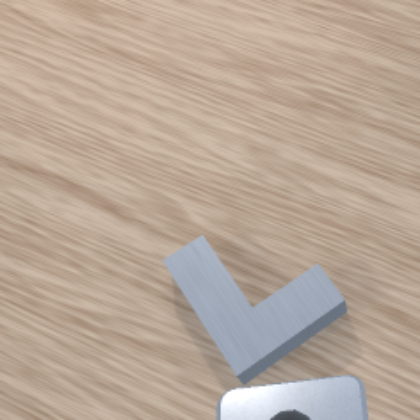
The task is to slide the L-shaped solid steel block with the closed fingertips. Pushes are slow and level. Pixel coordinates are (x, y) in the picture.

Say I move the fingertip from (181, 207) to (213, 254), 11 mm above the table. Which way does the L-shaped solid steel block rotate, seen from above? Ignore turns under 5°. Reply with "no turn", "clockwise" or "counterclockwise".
no turn
